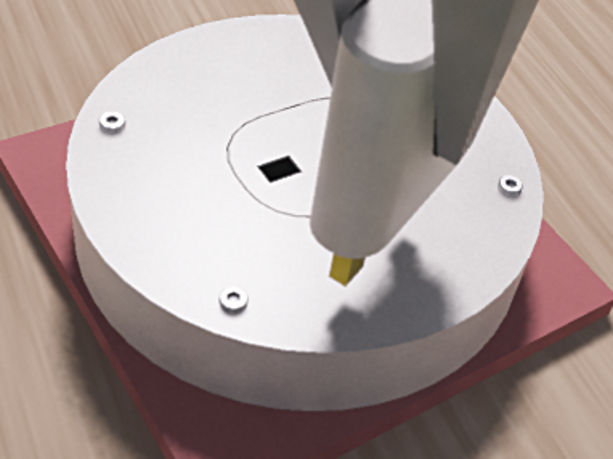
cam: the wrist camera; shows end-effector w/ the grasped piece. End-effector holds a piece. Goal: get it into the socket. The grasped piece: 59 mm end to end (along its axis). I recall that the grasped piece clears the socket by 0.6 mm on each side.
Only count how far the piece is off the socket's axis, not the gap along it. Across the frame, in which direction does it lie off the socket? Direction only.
right
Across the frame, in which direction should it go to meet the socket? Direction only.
left
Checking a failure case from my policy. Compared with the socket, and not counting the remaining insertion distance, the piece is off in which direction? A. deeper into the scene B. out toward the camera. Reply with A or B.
B
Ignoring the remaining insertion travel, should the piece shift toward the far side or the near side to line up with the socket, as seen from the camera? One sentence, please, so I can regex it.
It should shift toward the far side.
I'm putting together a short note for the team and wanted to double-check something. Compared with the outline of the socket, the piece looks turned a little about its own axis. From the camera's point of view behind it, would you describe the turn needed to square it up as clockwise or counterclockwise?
Clockwise
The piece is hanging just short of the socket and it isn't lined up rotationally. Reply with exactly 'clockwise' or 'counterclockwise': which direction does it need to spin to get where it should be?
clockwise
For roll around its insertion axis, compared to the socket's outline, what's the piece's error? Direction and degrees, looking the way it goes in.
Counterclockwise 24°
